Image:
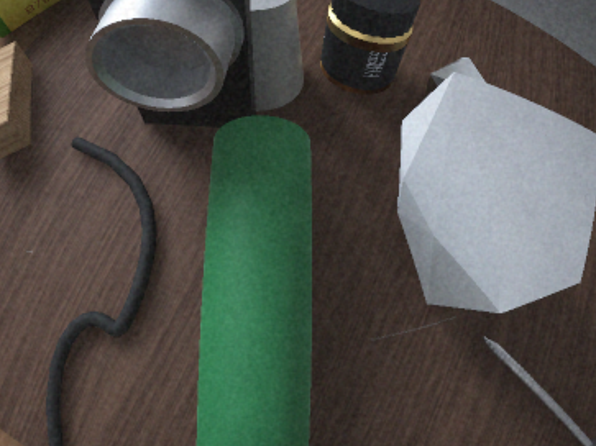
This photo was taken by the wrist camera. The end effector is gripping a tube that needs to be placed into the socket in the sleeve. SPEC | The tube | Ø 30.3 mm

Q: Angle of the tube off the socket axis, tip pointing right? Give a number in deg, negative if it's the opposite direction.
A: -7

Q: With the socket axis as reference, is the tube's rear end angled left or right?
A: right

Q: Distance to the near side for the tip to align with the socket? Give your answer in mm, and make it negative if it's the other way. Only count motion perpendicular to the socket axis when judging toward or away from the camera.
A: 20.5

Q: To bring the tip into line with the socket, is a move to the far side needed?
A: no

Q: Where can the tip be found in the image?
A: (262, 143)

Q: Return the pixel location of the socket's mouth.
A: (152, 70)

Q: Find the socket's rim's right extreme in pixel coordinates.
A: (207, 81)

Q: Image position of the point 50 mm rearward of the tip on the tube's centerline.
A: (257, 297)

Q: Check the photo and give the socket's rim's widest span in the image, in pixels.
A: 111 px

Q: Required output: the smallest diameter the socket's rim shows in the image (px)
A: 70 px

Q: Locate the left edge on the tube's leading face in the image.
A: (214, 136)

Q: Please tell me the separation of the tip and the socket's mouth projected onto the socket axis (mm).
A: 2.2 mm

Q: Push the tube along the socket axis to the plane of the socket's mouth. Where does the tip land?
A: (263, 138)

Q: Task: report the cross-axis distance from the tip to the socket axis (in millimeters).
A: 41.8 mm
